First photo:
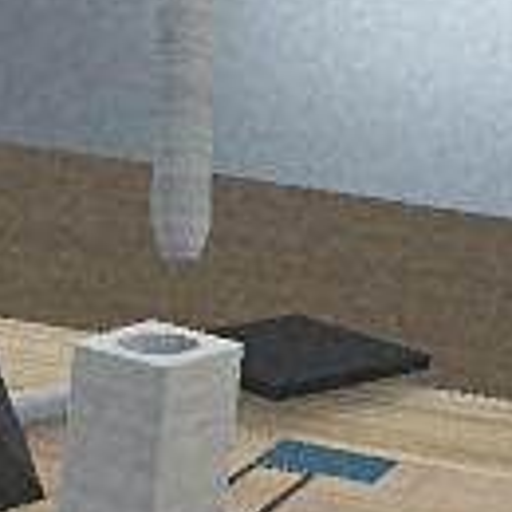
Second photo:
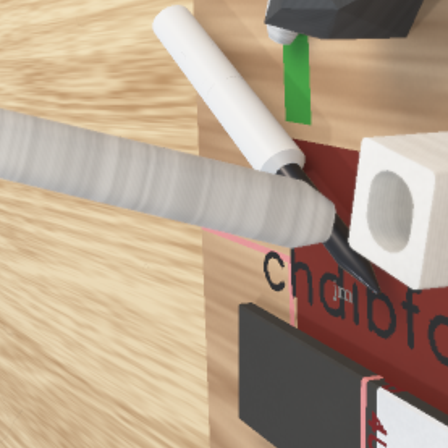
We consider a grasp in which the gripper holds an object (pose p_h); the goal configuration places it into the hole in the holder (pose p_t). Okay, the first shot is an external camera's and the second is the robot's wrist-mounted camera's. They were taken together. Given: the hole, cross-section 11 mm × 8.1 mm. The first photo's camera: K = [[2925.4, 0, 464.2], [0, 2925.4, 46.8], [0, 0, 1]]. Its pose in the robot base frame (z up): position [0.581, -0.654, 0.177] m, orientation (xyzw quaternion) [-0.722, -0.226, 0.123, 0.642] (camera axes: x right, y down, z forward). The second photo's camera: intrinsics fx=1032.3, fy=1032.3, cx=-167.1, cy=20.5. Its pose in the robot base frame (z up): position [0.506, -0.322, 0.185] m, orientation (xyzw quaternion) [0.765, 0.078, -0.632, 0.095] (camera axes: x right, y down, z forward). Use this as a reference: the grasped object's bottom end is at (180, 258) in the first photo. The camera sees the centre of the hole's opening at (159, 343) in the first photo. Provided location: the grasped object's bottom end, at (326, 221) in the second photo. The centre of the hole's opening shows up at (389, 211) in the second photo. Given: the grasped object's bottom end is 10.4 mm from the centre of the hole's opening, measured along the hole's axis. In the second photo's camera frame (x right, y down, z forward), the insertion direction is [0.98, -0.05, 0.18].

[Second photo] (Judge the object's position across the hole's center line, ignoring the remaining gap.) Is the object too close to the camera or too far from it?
Too close
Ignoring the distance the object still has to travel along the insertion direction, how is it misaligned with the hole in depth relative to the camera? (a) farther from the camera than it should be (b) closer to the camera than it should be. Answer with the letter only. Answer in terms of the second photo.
b
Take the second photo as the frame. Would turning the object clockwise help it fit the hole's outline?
Yes.
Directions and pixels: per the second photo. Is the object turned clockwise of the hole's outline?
No.
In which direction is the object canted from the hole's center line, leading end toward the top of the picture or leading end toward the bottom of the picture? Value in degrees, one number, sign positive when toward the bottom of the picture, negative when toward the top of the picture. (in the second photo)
18
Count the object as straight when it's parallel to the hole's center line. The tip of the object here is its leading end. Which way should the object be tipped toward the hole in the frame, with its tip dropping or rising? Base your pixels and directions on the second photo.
rising
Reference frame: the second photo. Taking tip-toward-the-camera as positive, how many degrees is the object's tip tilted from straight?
7 degrees
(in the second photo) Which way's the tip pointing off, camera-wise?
Toward the camera.
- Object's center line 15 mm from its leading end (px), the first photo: (183, 129)
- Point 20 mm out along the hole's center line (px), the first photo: (176, 174)
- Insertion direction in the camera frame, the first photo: [-0.11, 0.98, 0.14]
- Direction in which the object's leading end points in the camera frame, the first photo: [0.00, 0.98, -0.17]
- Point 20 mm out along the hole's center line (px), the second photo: (250, 224)
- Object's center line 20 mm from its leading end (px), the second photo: (173, 184)
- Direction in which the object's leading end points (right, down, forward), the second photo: [0.97, 0.23, 0.00]
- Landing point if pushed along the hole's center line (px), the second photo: (398, 215)
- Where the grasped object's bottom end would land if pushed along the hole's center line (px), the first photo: (171, 346)
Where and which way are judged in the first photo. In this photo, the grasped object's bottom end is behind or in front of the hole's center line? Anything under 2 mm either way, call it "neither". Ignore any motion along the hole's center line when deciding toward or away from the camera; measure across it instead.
neither
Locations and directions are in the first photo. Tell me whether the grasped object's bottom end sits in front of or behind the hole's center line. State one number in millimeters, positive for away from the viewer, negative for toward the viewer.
-1
